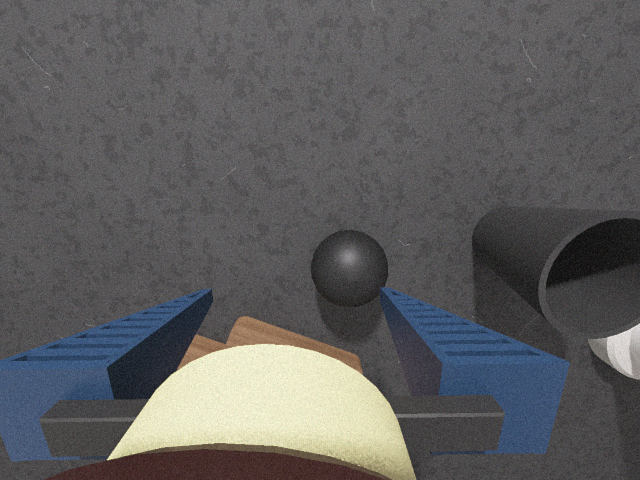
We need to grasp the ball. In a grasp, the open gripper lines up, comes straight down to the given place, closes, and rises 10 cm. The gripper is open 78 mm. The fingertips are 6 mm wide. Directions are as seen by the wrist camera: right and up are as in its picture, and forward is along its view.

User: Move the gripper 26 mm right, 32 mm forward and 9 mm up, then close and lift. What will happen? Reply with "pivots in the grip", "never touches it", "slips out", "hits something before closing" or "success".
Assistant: never touches it

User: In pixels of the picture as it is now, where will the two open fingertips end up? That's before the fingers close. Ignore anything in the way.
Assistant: (279, 269) and (414, 267)

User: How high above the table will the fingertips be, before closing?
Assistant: 56 mm

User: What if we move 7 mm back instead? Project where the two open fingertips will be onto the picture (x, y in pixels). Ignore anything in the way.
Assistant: (206, 298) and (383, 296)

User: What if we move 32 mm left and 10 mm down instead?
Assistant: (144, 316) and (312, 314)
